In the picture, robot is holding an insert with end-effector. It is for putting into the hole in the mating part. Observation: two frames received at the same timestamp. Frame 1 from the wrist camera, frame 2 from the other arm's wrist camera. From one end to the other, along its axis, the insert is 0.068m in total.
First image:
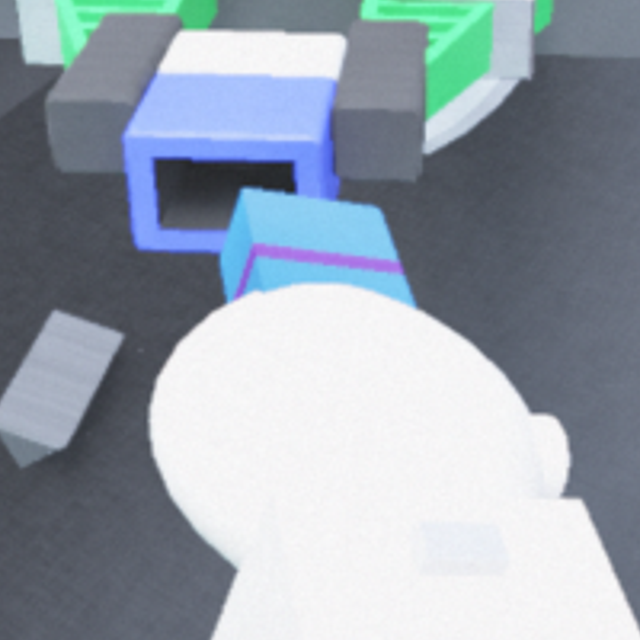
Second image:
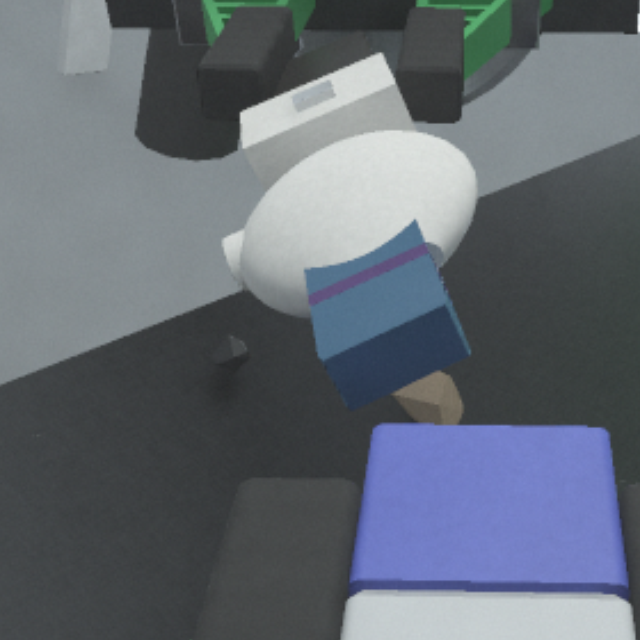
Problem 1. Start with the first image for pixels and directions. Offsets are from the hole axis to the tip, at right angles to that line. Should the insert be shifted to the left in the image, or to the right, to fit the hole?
It should be shifted to the left.

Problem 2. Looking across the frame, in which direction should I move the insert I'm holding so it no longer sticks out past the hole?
To the left.

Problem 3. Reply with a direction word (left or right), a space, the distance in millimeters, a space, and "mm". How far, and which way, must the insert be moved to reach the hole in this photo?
left 7.1 mm

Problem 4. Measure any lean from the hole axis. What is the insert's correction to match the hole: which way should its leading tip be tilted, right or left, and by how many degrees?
Right, 17 degrees

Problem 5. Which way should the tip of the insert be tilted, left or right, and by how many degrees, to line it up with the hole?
Right, 17 degrees

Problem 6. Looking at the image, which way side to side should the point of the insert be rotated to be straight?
Right

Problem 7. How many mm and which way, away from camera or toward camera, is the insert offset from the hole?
5.3 mm toward the camera.

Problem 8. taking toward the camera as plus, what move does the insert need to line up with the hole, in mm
-5.3 mm

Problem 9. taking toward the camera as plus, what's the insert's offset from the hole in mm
+5.3 mm

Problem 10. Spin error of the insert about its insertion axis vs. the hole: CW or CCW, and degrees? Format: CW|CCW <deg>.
CW 19

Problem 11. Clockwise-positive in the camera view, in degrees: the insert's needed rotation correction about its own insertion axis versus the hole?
-19°

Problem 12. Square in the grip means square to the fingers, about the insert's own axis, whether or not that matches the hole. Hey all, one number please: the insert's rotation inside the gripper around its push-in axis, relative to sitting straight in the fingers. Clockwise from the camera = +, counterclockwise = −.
19°

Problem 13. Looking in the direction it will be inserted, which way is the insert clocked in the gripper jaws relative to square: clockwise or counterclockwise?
Clockwise
